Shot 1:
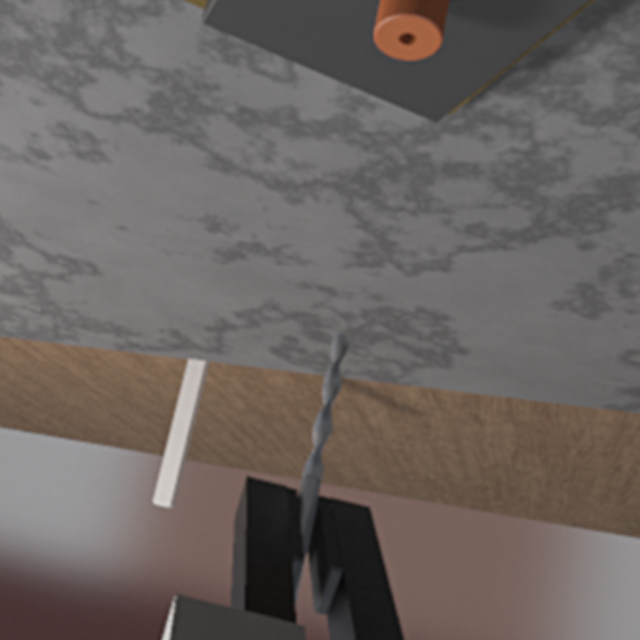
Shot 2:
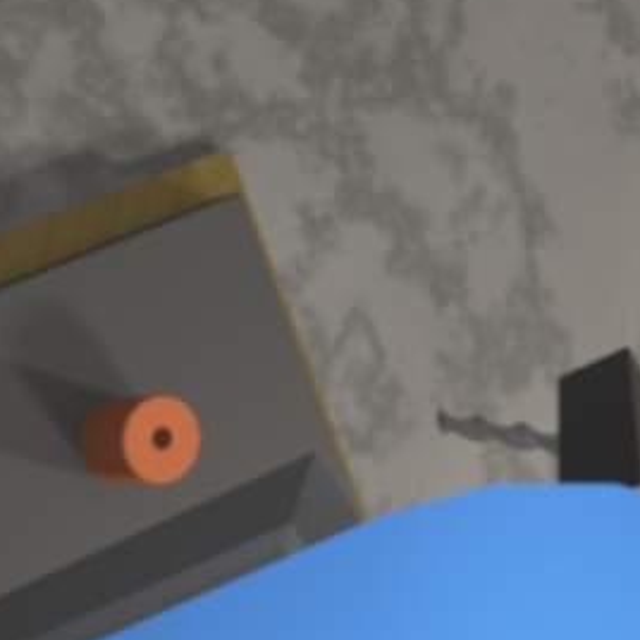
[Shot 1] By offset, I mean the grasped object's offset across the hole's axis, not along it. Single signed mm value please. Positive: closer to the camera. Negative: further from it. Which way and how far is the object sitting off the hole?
-3

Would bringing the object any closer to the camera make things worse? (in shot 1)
No

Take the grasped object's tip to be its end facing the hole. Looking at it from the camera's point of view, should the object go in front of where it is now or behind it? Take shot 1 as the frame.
front

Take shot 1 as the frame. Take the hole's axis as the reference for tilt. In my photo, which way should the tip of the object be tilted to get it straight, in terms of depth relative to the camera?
Toward the camera

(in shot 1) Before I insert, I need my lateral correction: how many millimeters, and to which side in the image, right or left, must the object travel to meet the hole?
2 mm, right

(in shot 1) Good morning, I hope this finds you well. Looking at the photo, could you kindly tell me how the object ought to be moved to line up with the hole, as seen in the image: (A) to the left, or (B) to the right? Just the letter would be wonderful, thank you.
B

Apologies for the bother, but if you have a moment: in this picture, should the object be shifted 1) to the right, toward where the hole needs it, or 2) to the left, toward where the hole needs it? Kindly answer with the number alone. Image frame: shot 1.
1
